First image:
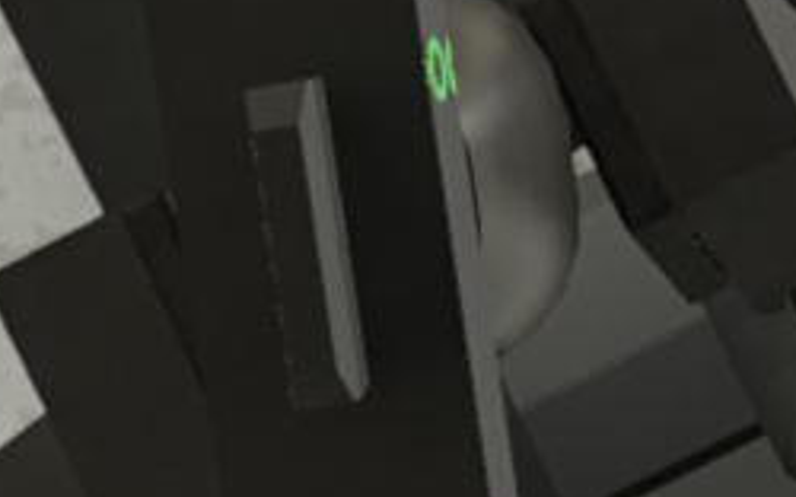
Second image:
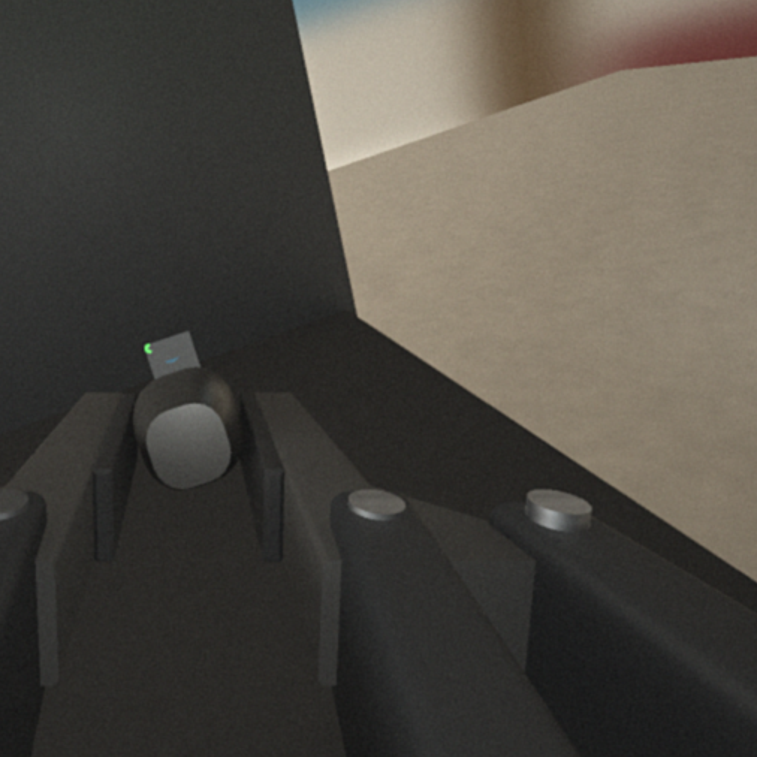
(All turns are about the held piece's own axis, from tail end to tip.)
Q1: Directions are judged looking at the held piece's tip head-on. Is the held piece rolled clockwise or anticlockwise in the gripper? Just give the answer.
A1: Clockwise
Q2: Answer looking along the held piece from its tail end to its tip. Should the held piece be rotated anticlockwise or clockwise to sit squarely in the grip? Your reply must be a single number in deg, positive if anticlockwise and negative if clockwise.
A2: -18.2
